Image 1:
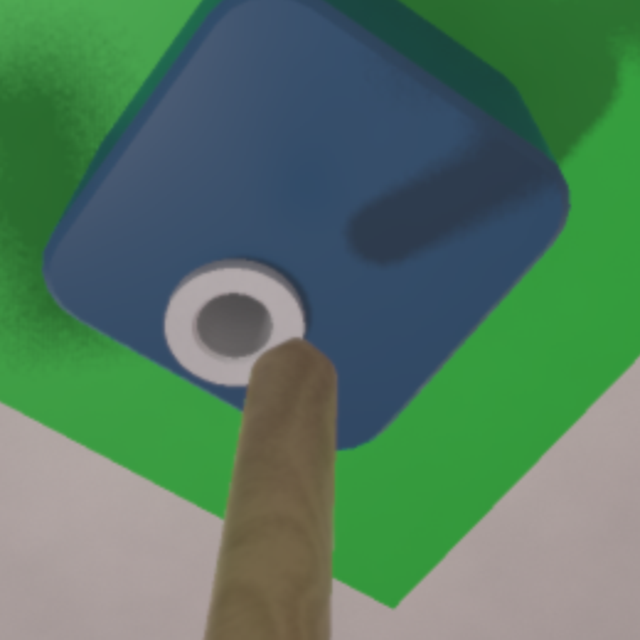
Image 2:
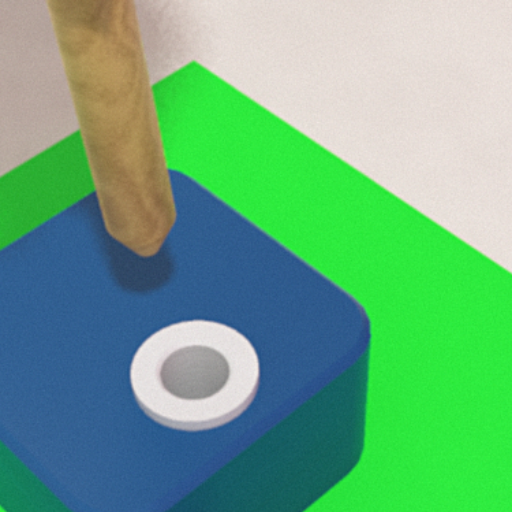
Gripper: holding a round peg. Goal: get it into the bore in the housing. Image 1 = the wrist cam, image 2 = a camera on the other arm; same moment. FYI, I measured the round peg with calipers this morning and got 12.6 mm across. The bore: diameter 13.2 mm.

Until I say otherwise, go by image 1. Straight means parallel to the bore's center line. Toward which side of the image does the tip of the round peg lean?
Right
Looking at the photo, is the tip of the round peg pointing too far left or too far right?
It's pointing too far right.
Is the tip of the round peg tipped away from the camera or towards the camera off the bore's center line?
Away
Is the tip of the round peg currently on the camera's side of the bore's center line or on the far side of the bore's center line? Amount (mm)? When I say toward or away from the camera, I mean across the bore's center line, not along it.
11 mm to the camera's side
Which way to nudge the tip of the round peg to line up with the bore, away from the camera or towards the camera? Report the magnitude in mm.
11 mm away
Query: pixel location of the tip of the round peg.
(296, 350)
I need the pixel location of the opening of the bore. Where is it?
(234, 328)
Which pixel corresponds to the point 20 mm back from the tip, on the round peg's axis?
(287, 441)
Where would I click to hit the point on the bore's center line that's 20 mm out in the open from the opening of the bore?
(222, 408)
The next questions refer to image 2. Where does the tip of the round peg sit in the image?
(147, 247)
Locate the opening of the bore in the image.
(194, 369)
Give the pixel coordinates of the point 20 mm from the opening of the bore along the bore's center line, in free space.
(185, 298)
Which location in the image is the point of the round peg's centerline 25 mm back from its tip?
(123, 142)
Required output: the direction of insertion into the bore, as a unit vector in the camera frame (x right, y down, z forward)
[0.04, 0.60, 0.80]
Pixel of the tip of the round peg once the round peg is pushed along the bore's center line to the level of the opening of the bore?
(158, 317)
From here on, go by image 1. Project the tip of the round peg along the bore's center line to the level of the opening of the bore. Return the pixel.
(299, 278)
